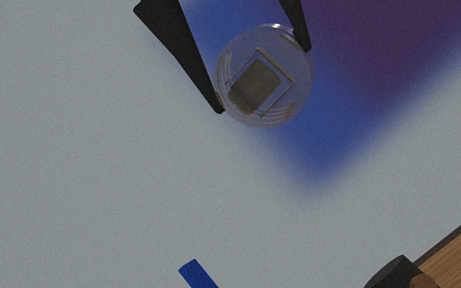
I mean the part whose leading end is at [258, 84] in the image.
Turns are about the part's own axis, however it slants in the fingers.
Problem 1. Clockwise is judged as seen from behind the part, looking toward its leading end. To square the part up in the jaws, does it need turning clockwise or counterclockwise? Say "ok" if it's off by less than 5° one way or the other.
counterclockwise
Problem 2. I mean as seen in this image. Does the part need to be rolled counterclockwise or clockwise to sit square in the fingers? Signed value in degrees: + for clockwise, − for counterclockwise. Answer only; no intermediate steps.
11
